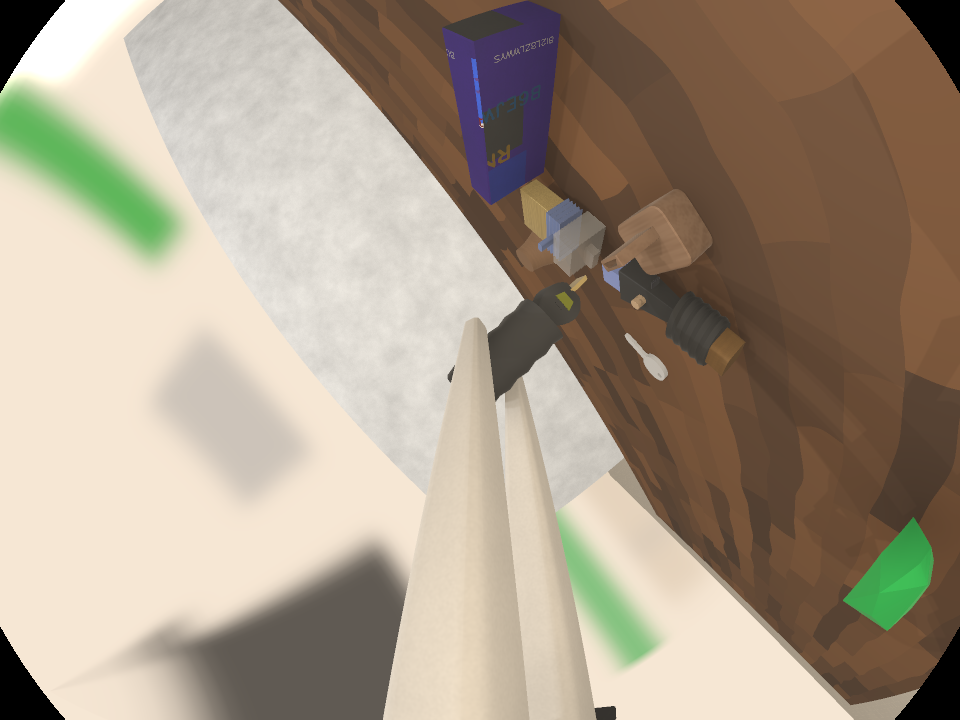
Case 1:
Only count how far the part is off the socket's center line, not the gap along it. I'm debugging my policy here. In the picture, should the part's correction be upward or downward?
Downward
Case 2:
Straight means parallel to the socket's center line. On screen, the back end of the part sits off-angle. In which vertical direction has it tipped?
Down
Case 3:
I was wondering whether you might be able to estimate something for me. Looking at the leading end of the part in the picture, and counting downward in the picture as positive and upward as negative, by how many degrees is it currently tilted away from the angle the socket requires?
-6°
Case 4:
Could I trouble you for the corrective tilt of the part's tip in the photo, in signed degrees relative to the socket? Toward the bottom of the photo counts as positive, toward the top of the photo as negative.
+6°
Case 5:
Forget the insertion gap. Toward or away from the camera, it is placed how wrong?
Too much toward the camera
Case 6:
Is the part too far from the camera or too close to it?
Too close to the camera, by 4.6 mm.
